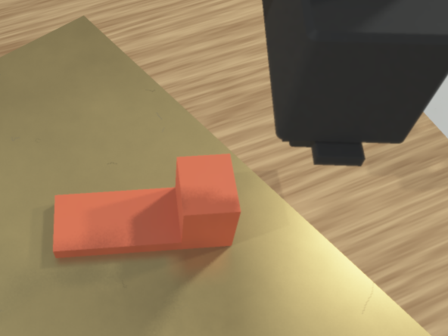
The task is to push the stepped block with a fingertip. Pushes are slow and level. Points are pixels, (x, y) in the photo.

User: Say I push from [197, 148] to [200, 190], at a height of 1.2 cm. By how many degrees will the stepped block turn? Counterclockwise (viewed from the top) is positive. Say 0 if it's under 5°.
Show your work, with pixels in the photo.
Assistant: In the photo, it goes mostly down.
The center of mass is at [173, 209].
The push's line passes right of the center of mass.
Pushing down, right of the center of mass, turns it clockwise.
Answer: -26
